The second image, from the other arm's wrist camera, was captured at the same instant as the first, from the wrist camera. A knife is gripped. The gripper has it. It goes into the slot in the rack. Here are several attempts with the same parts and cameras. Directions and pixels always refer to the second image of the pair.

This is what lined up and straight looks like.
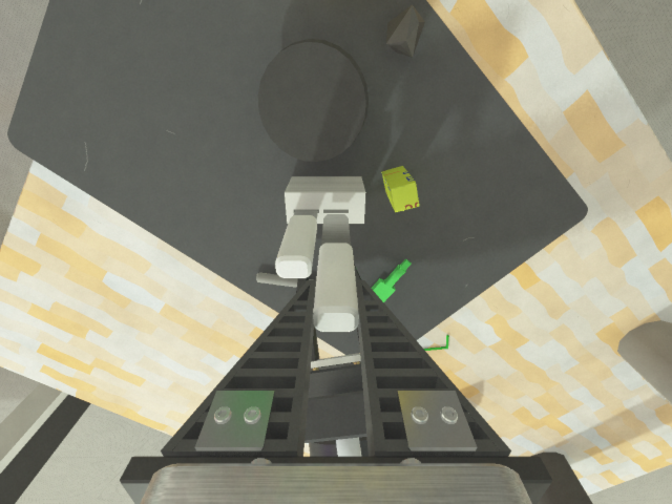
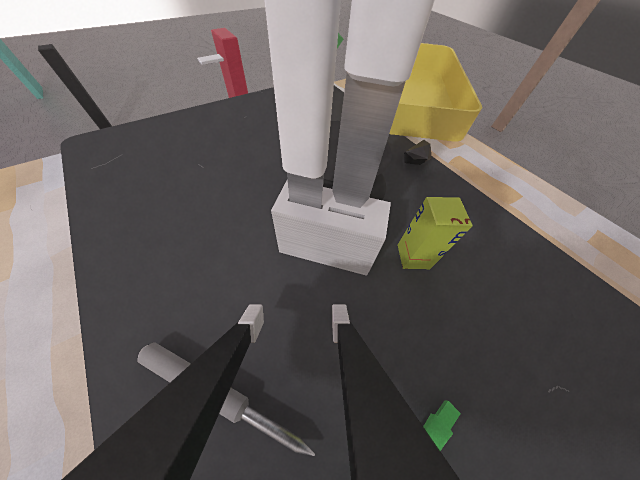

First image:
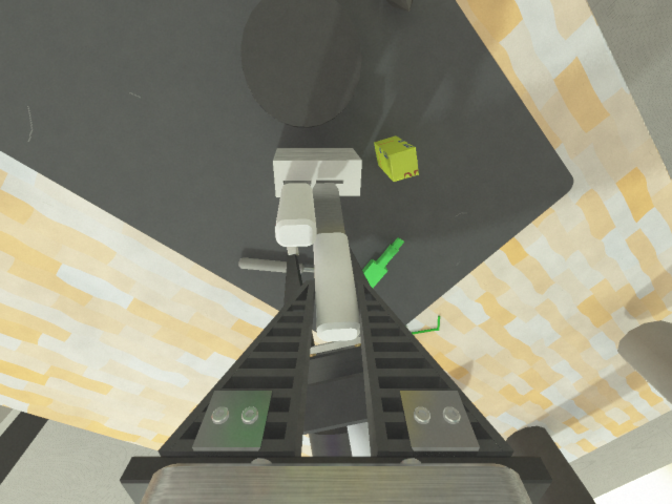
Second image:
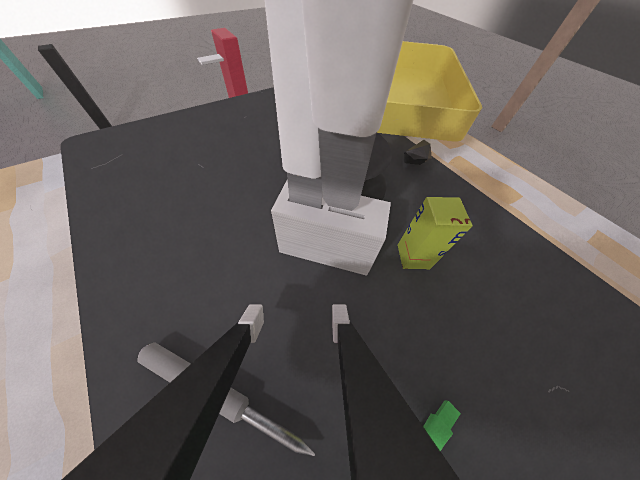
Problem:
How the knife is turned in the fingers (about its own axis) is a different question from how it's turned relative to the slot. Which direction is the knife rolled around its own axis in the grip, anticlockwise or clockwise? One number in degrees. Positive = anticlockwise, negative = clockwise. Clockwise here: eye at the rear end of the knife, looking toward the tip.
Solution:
-1
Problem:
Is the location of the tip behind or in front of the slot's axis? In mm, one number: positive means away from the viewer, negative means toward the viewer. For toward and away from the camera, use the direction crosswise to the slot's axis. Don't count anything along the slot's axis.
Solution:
0
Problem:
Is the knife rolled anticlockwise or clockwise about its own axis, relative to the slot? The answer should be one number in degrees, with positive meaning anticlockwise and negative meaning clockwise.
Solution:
1

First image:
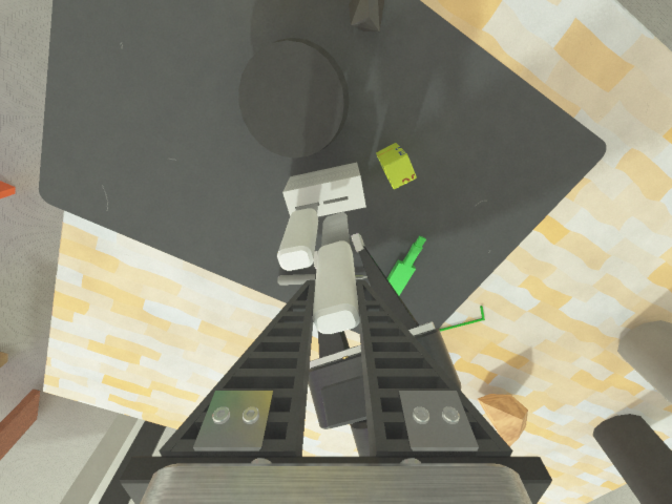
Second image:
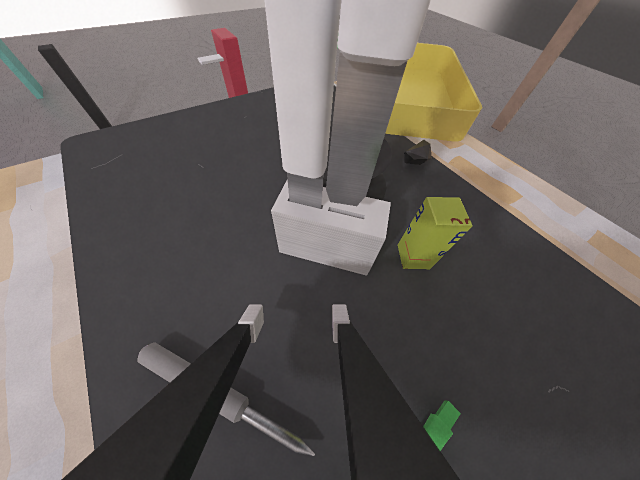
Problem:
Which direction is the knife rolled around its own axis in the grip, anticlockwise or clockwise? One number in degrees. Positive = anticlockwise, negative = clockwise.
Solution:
18
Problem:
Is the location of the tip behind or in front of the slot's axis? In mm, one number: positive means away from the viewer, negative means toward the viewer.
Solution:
-6
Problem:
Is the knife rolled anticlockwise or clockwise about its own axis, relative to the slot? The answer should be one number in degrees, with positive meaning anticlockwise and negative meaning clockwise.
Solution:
6
